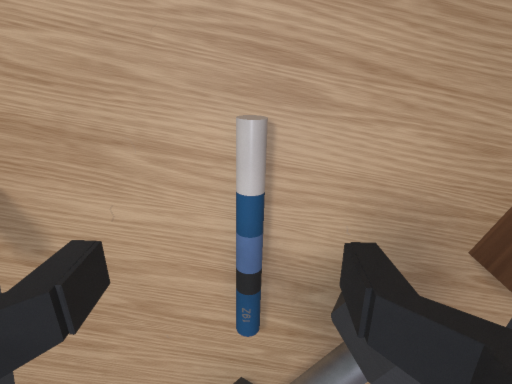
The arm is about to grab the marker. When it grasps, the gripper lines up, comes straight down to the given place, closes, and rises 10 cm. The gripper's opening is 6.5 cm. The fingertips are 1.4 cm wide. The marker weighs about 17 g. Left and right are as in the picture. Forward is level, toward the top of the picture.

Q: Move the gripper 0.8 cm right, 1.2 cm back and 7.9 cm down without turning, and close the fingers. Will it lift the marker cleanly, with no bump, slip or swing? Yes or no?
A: No

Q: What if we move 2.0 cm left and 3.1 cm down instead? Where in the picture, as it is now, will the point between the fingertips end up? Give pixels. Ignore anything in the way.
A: (179, 213)

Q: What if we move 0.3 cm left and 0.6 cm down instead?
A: (217, 250)

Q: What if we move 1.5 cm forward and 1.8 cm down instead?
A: (228, 190)

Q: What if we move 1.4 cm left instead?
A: (171, 262)
